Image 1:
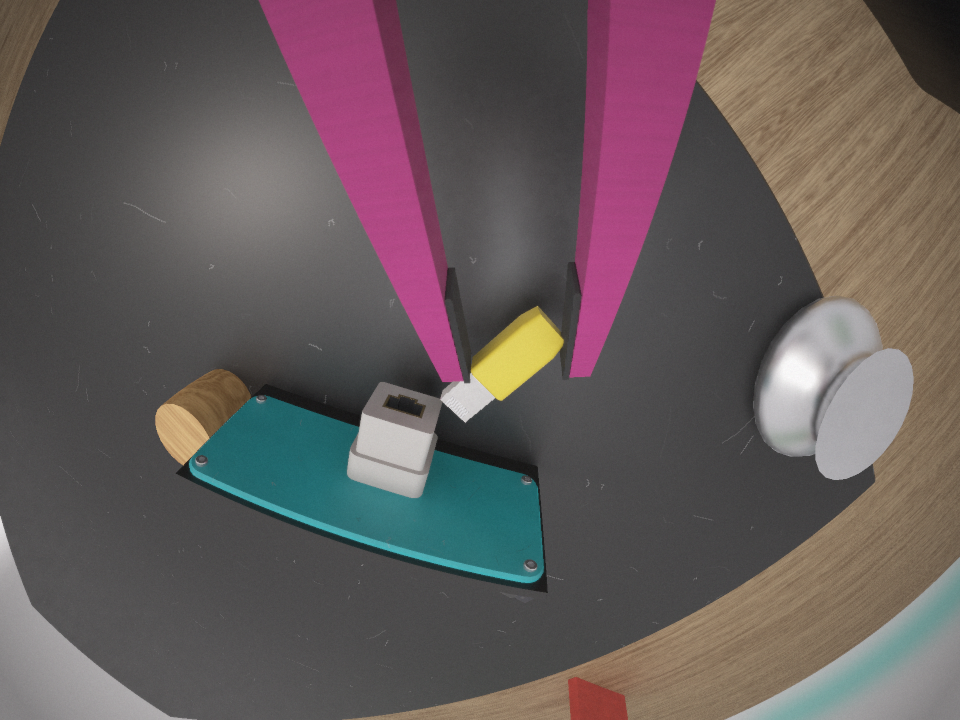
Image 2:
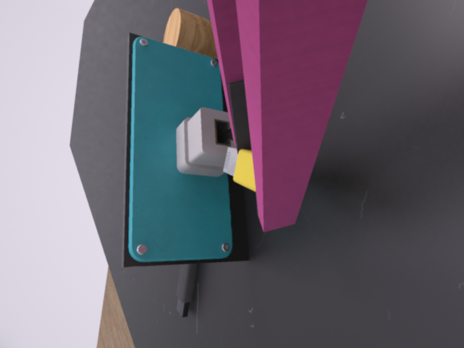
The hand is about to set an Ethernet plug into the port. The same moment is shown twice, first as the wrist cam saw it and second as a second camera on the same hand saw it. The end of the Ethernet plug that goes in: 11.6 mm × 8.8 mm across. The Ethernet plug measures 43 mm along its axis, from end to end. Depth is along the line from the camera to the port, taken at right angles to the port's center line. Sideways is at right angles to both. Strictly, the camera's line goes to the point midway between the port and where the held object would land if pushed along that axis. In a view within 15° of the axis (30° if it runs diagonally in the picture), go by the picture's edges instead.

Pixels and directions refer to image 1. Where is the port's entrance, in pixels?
[404, 406]
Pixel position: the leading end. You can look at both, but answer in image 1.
[453, 406]
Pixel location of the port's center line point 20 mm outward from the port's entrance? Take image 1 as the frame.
[417, 354]
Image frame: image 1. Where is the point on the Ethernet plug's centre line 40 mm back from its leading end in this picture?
[544, 329]
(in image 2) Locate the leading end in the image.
[231, 159]
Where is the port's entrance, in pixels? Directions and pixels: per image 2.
[222, 132]
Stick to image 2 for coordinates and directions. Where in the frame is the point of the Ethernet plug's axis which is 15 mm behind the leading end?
[248, 166]
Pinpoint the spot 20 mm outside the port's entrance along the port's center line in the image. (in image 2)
[244, 115]
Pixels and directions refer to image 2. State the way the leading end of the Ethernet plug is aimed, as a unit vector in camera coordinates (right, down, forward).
[-0.51, -0.23, 0.83]
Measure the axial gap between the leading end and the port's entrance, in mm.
4.7 mm
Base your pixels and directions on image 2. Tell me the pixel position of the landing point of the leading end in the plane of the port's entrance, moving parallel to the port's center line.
[226, 163]
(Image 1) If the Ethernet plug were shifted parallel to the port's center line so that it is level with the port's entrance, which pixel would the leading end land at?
[449, 417]
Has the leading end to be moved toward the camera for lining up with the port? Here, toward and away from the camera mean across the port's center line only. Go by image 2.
No
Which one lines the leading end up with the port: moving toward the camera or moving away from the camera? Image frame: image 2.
Away
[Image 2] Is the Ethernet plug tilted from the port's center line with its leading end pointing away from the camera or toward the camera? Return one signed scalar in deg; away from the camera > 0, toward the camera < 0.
+18
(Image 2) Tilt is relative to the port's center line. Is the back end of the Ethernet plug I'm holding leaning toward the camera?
Yes.
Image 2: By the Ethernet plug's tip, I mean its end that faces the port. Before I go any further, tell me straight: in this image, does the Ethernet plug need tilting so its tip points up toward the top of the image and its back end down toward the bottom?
No
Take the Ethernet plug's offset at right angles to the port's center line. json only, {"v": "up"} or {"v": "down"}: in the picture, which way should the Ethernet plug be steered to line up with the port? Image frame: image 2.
{"v": "up"}
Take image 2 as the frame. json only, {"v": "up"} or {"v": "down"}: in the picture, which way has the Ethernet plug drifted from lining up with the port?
{"v": "down"}
